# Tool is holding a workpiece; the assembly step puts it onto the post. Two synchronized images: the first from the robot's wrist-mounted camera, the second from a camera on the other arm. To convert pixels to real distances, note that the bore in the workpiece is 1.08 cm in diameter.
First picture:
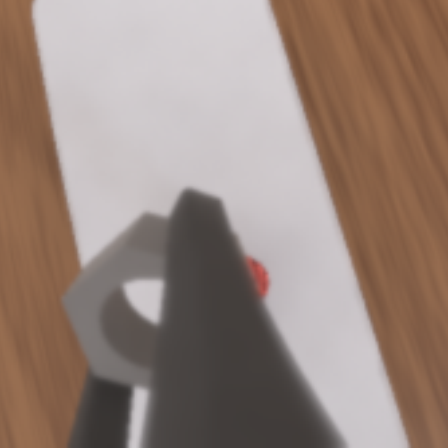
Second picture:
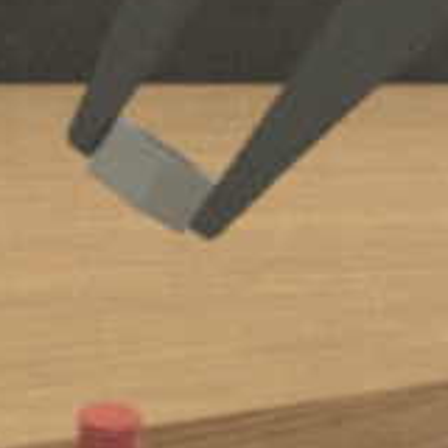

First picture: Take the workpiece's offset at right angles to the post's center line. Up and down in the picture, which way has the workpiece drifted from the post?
Down
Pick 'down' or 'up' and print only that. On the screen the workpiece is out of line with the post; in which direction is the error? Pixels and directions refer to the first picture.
down
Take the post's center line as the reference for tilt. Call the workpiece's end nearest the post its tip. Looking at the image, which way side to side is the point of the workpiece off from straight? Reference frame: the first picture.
Right
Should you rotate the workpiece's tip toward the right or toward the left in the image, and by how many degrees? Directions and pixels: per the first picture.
Toward the left, 4.0°
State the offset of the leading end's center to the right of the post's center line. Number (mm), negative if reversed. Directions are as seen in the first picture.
-0.5
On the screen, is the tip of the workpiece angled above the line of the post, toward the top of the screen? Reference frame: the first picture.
Yes
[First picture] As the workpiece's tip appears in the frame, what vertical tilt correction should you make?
Tip tilted down
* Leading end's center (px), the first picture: (175,286)
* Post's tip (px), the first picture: (219,279)
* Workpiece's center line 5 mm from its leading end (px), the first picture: (165,309)
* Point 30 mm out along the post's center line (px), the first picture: (185,271)
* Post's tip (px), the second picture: (110,413)
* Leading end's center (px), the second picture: (133,199)
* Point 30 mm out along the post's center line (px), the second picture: (120,217)
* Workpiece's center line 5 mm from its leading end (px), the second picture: (153,169)
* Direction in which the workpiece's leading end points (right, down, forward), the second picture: [-0.56, 0.80, 0.21]
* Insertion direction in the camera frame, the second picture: [-0.07, 0.93, 0.36]
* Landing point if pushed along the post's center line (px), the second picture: (122,414)
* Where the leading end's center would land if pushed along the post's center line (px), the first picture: (216,291)
